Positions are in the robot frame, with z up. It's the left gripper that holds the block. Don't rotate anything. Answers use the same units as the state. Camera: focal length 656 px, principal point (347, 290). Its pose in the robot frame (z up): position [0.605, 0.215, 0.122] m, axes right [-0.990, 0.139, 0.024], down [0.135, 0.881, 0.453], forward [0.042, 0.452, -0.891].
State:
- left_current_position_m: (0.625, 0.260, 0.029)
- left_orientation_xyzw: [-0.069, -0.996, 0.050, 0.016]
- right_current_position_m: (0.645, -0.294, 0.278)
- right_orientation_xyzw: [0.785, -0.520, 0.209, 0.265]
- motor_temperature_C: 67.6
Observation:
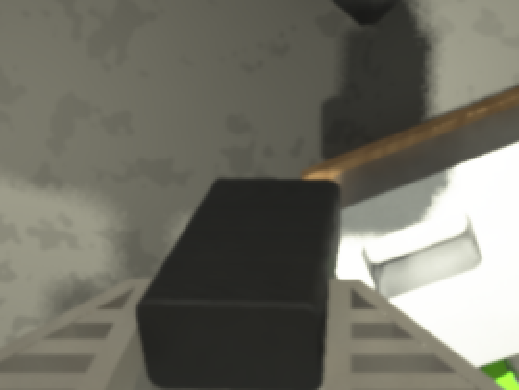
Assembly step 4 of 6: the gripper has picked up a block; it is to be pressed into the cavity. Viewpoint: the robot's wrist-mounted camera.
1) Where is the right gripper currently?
(0.645, -0.294, 0.278)
